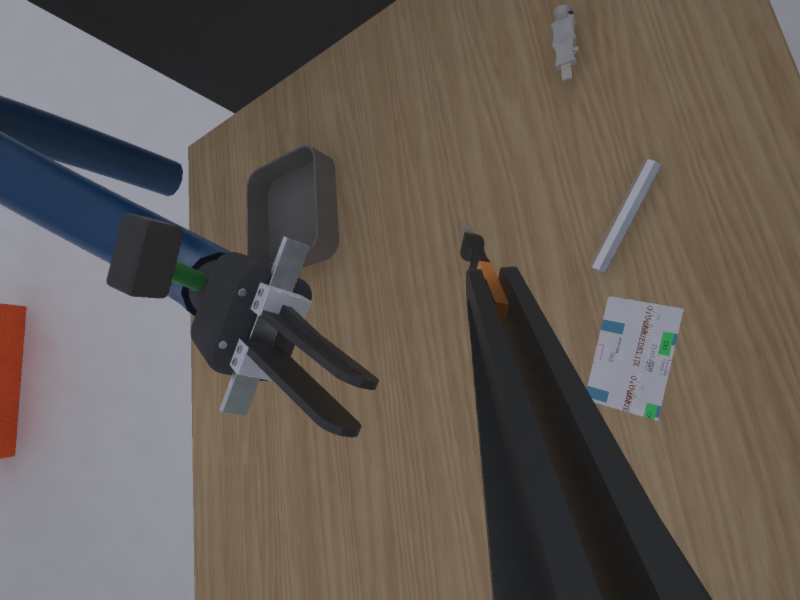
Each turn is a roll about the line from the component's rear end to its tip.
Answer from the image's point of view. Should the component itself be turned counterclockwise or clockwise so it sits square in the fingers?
Counterclockwise
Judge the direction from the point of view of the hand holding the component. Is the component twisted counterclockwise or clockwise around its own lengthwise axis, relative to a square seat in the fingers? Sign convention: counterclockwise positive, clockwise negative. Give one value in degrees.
-15
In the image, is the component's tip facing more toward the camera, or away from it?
Away
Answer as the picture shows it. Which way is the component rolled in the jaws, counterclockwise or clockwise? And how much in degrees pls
Clockwise, 15°
